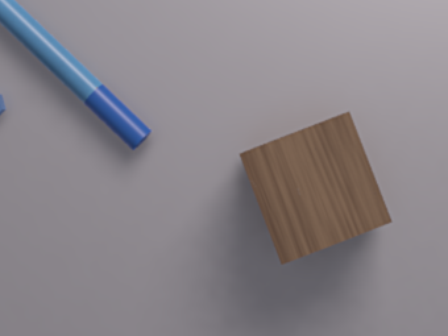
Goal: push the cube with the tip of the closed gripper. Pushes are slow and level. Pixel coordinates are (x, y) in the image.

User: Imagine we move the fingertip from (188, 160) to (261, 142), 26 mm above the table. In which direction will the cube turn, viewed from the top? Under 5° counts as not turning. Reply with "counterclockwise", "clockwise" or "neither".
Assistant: clockwise
